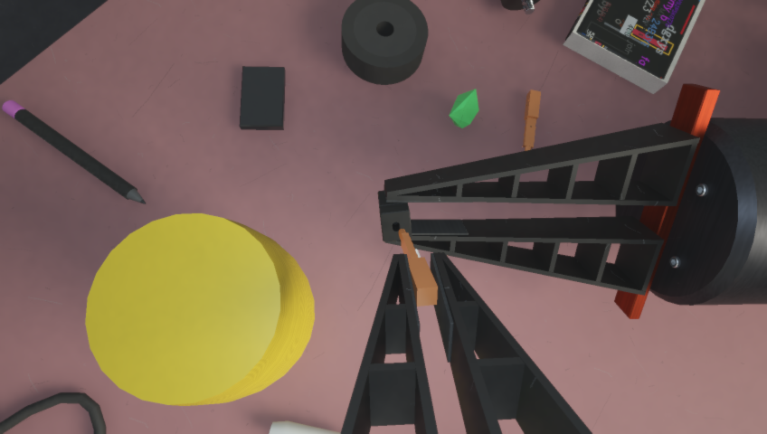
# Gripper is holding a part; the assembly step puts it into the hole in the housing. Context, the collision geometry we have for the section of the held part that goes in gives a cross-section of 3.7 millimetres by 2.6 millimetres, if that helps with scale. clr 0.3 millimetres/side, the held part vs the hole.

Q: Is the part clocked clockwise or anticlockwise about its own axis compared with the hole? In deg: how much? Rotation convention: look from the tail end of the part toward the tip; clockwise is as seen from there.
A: Can't tell exactly from this view: somewhere between 10° clockwise and 18° anticlockwise. I'd look again from closer, or from another side.
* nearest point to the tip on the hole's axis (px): x=397, y=233
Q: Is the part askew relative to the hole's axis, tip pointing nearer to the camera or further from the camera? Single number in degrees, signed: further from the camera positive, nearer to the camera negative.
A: 0
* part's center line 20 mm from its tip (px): x=412, y=258
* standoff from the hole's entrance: 5.4 mm
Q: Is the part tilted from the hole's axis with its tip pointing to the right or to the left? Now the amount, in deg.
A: 5° left
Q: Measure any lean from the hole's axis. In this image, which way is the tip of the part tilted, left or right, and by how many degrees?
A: Left, 5 degrees
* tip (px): x=401, y=232
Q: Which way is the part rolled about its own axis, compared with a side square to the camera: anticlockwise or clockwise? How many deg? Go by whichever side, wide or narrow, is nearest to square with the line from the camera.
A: Can't tell exactly from this view: somewhere between 35° clockwise and 6° clockwise. A closer look or another angle would help.
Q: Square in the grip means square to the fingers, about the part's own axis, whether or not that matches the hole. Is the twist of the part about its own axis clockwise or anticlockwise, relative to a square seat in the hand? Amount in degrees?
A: Hard to tell from this view: probably between 15° clockwise and 14° anticlockwise. A closer look or another angle would help.
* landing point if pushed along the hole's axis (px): x=400, y=226
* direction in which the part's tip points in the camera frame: [-0.14, -0.42, 0.89]
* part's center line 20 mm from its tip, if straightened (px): x=406, y=259
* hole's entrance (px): x=396, y=226
